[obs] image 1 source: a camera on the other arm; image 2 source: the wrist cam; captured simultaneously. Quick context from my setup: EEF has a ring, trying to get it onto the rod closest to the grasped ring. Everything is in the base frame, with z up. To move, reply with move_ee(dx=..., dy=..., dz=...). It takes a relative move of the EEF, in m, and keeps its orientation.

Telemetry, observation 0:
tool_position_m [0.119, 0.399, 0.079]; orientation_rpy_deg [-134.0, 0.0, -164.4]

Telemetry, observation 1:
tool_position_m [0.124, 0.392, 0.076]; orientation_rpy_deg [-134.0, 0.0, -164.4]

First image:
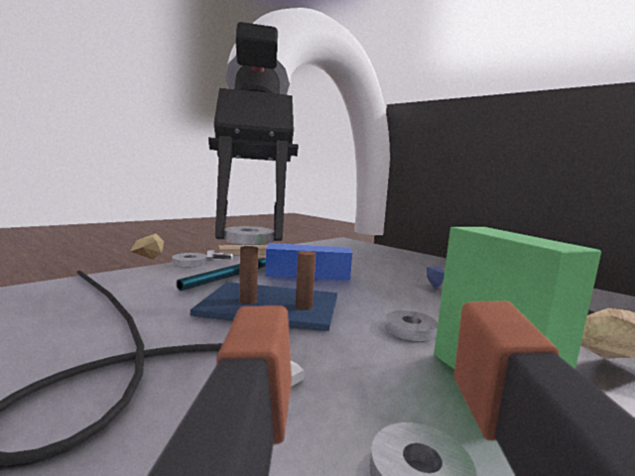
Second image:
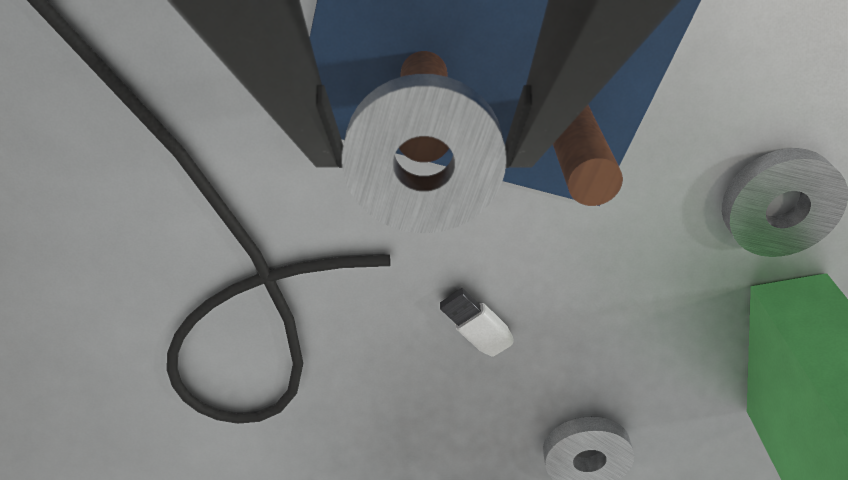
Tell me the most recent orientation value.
[-134.0, 0.0, -164.4]
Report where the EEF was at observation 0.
[0.119, 0.399, 0.079]
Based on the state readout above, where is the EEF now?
[0.124, 0.392, 0.076]
